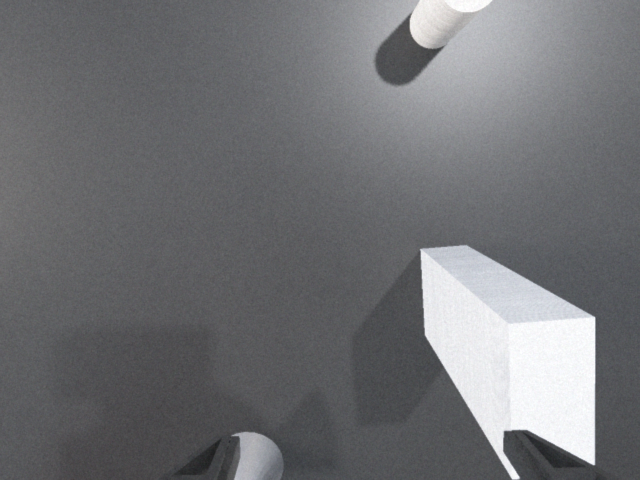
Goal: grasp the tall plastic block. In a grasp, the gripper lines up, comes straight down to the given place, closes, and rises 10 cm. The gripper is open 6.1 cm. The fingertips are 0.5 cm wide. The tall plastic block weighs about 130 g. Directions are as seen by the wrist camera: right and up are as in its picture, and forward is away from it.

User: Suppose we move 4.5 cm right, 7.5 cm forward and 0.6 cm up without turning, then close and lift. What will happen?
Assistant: It's held firmly, and lifts cleanly.

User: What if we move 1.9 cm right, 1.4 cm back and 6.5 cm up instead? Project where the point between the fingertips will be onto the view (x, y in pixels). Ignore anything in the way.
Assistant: [470, 154]

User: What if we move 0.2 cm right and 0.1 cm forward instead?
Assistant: [379, 440]

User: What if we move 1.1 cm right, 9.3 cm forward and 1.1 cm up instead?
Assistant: [373, 324]
